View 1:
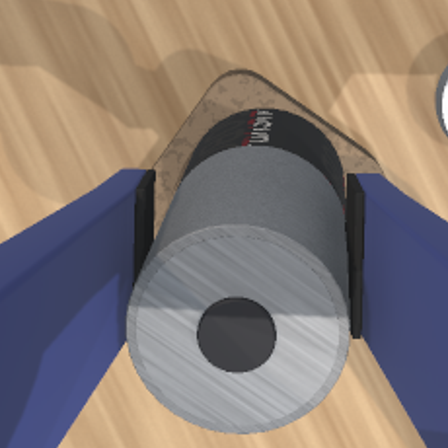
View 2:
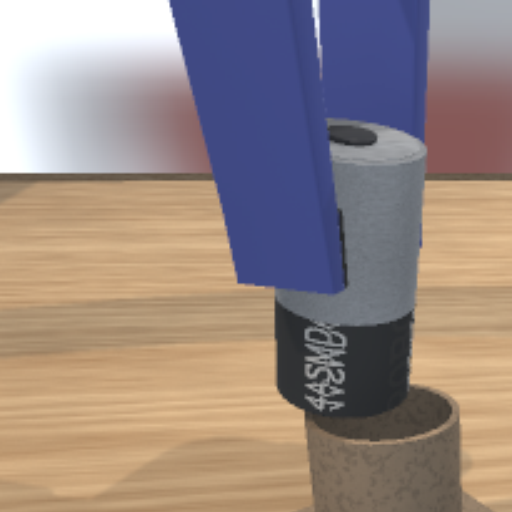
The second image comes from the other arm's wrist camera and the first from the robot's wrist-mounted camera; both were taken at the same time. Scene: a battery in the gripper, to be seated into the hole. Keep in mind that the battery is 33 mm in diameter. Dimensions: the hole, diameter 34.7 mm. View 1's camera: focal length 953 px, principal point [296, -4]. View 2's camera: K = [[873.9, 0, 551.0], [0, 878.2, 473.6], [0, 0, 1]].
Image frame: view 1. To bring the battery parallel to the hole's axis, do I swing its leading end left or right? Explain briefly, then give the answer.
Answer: Leading end at [265, 183]
50 mm back along its center line: [243, 297]
If it were straight, that would be at [268, 250]
The difference has a component of 24.8 px left
At about 6.38 px/mm, that's 24.8 / 6.38 = 3.9 mm
Its back end leans asin(3.9 / 50) = 4° that way, so its leading end points right
Answer: Left

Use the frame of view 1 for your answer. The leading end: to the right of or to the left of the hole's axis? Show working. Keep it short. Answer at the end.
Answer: Leading end at [265, 183], hole at [252, 234]
Gap along the axis ≈ 4.4 mm
Pushed straight in, it lands at [265, 179]
Its miss has a component of 12.9 px right
Scale that way ≈ 4.69 px/mm
Offset = 12.9 / 4.69 = 2.8 mm
Answer: Right

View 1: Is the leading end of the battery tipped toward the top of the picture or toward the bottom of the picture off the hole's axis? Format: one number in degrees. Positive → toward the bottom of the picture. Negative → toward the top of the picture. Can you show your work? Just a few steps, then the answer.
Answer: Leading end at [265, 183]
50 mm back along its center line: [243, 297]
If it were straight, that would be at [268, 250]
The difference has a component of 47.9 px toward the bottom of the picture
At about 6.35 px/mm, that's 47.9 / 6.35 = 7.5 mm
Its back end leans asin(7.5 / 50) = 9° that way, so its leading end points toward the top of the picture
Answer: -9

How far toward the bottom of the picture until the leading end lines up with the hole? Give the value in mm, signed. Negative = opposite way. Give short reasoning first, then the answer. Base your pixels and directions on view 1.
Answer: Leading end at [265, 183], hole at [252, 234]
Gap along the axis ≈ 4.4 mm
Pushed straight in, it lands at [265, 179]
Its miss has a component of 55.1 px toward the top of the picture
Scale that way ≈ 4.67 px/mm
Offset = 55.1 / 4.67 = 11.8 mm
Answer: +11.8

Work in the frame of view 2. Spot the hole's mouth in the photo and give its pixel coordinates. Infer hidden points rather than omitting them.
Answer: [383, 411]

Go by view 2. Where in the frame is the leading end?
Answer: [343, 385]

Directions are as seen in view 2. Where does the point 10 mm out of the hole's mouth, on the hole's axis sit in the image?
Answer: [380, 373]

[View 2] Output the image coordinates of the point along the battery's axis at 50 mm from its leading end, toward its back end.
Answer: [349, 189]

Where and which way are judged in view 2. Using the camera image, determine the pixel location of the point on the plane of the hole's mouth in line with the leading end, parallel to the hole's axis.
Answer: [345, 401]
